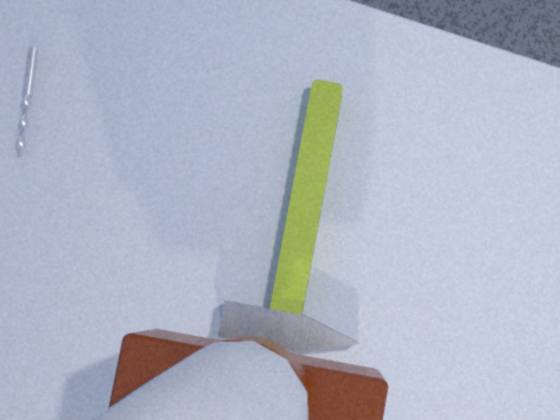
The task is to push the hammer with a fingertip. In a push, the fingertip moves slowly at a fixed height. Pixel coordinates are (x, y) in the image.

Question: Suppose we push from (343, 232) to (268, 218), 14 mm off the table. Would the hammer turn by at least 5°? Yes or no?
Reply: Yes
